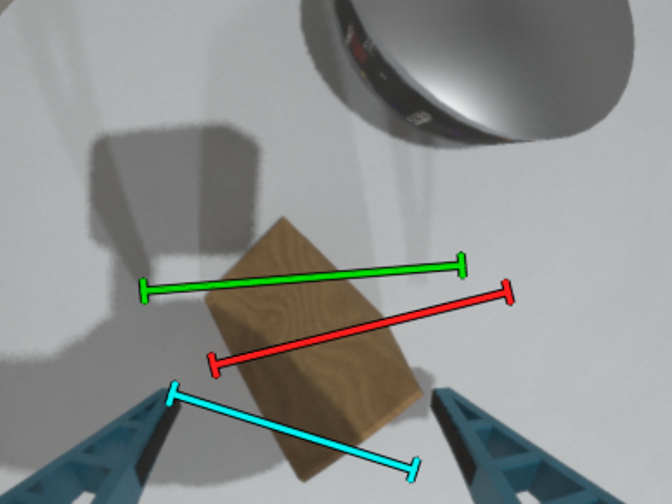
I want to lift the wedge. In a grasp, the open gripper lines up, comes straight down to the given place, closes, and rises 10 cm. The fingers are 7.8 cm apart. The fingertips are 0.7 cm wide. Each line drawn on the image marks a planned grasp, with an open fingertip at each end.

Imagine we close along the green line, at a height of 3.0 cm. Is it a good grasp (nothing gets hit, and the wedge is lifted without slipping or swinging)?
No
